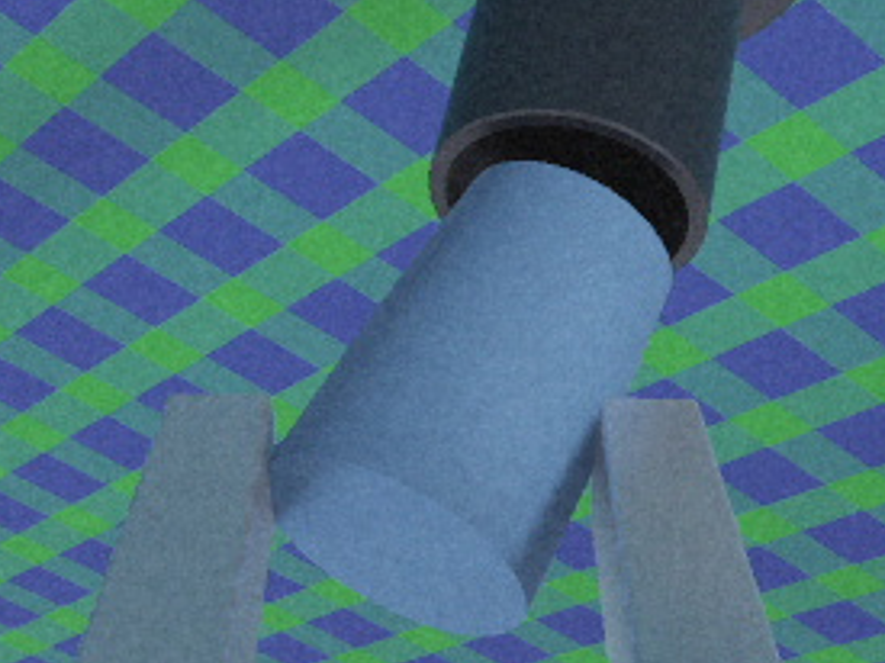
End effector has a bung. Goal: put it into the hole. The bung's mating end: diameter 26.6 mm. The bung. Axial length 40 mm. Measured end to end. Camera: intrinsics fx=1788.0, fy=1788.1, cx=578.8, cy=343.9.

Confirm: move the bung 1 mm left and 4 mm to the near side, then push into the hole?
Not yet. That move goes the wrong way. Swing the bung's tail end 15° right, pivoting on its tip. Move the bung 1 mm left and 4 mm to the far side. Then guide it straight in.

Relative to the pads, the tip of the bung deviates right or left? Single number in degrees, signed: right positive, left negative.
26

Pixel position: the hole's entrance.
(566,208)

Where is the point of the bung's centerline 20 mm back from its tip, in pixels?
(484,386)

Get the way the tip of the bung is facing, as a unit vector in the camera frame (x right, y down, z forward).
[0.41, -0.75, 0.52]

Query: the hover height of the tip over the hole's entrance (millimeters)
7

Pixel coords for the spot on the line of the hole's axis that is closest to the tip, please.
(554,261)

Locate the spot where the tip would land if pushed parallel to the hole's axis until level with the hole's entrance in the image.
(579,188)

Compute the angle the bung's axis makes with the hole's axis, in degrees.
15
